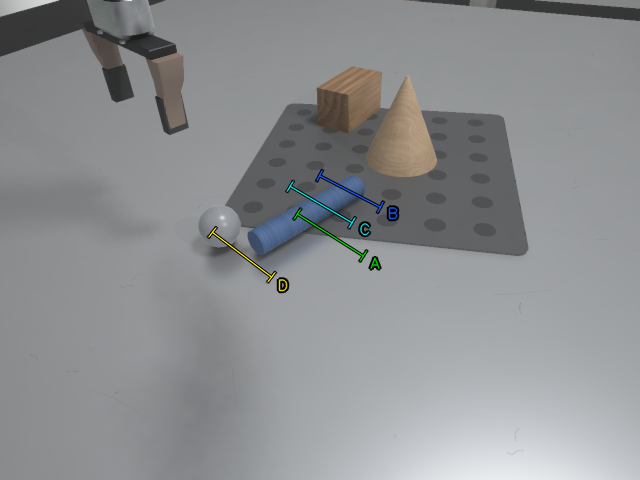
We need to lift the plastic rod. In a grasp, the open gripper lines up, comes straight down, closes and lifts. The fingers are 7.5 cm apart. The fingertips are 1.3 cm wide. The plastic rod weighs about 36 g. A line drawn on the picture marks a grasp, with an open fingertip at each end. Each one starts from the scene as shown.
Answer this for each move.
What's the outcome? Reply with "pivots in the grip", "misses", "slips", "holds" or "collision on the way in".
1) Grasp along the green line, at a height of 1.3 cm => collision on the way in
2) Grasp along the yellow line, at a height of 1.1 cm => collision on the way in
